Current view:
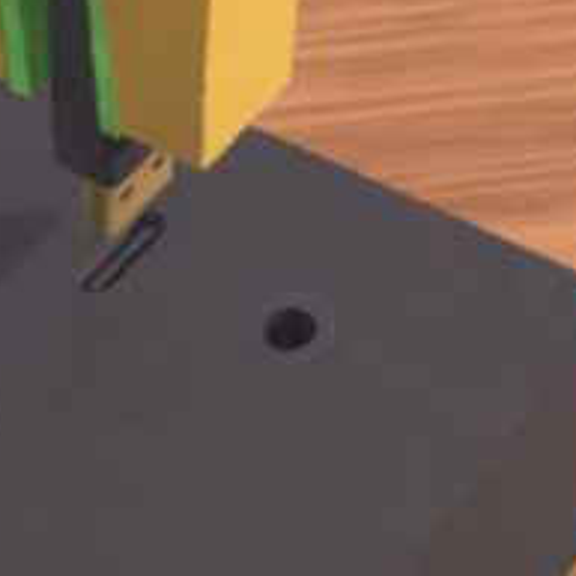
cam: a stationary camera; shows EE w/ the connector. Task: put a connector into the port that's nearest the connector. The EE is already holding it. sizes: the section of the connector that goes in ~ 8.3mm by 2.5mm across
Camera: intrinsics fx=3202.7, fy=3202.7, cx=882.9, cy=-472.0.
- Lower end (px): (129, 202)
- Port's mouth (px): (121, 251)
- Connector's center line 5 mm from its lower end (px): (128, 153)
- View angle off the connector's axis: 42°
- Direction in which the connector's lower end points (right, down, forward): [-0.12, 0.81, 0.58]
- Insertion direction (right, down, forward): [-0.07, 0.82, 0.56]
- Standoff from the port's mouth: 3.9 mm
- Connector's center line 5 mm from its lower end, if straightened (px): (124, 152)
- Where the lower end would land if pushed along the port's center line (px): (132, 240)
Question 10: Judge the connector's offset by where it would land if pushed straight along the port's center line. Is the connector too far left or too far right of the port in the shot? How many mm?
Right, 0.8 mm
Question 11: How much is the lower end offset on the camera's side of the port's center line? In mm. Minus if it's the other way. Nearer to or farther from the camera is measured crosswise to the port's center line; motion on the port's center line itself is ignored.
-0.9
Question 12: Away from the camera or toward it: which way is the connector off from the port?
away
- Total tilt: 3°
